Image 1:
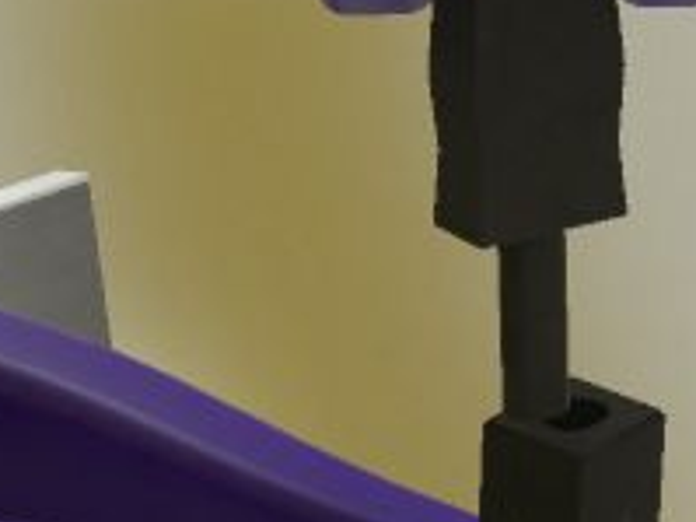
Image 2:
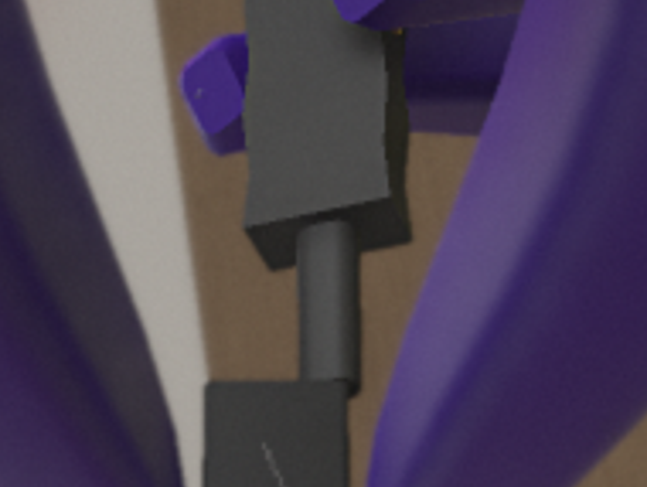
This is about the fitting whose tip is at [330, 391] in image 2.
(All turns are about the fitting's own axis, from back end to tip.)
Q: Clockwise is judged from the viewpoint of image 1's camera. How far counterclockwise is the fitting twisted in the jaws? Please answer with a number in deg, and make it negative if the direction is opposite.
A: 32

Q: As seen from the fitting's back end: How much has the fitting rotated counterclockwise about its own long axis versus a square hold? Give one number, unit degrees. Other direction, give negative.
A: 32

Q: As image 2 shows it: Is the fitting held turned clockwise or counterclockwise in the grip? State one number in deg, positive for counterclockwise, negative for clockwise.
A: -32

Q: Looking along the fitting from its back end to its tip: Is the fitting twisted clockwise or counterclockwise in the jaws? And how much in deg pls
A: Counterclockwise, 32°

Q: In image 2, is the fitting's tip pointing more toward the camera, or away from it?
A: Toward
